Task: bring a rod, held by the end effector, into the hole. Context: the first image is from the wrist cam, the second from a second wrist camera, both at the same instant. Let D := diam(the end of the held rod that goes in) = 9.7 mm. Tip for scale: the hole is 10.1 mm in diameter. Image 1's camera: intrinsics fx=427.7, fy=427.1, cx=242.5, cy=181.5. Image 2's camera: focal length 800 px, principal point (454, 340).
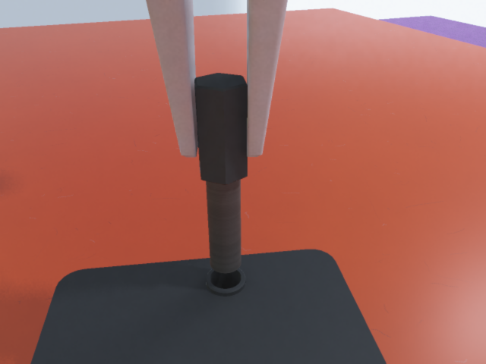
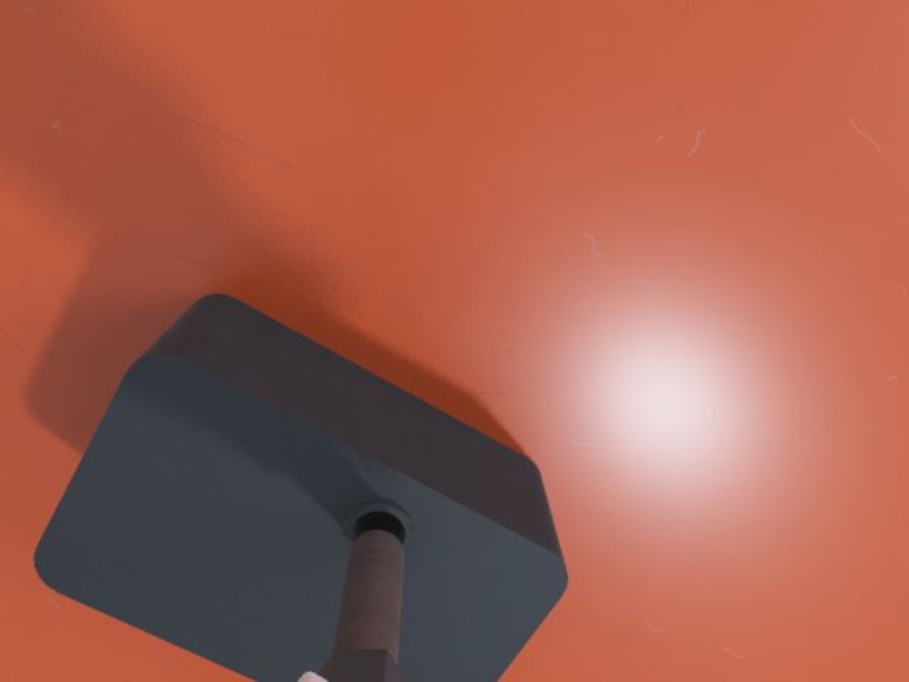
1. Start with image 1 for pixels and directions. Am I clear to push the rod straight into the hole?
Yes. It's lined up and straight, so push it straight in.
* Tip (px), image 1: (225, 262)
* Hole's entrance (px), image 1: (225, 277)
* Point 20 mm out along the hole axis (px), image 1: (224, 227)
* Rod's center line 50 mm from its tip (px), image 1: (221, 111)
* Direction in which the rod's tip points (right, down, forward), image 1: [0.00, 0.86, 0.50]
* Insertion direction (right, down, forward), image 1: [0.00, 0.86, 0.50]
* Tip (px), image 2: (377, 553)
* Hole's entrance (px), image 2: (378, 534)
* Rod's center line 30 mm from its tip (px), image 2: (362, 672)
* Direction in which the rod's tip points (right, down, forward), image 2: [-0.02, -0.32, 0.95]
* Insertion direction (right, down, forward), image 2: [-0.03, -0.32, 0.95]
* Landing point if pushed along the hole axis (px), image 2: (379, 534)
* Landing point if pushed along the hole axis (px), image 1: (225, 277)
